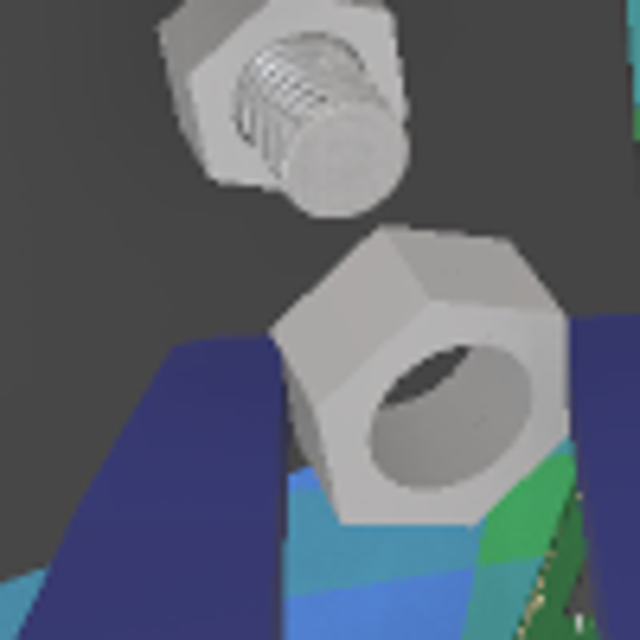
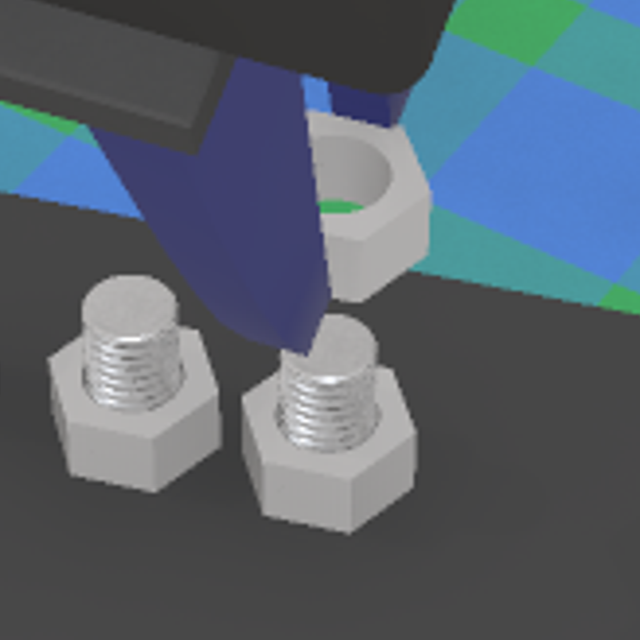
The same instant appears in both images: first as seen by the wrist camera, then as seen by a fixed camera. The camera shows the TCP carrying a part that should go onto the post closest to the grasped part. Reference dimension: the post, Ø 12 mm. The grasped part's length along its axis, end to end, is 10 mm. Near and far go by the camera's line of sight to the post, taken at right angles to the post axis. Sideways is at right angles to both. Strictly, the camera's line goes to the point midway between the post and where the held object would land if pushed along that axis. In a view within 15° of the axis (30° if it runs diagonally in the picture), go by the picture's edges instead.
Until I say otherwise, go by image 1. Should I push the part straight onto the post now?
Not yet. Shift the part 4.3 mm right. Then slide it straight on.
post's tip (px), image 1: (347, 162)
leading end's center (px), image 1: (400, 337)
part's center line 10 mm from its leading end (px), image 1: (451, 416)
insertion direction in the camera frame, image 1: [-0.41, -0.45, 0.80]
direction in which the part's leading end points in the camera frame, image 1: [-0.41, -0.46, 0.79]
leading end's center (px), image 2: (333, 238)
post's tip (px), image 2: (328, 345)
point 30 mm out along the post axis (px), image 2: (328, 162)
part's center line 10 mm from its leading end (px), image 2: (334, 175)
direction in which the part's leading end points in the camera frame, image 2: [0.02, 0.65, 0.76]
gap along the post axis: 22.1 mm
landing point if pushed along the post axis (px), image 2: (332, 371)
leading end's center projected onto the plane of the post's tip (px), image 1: (306, 193)
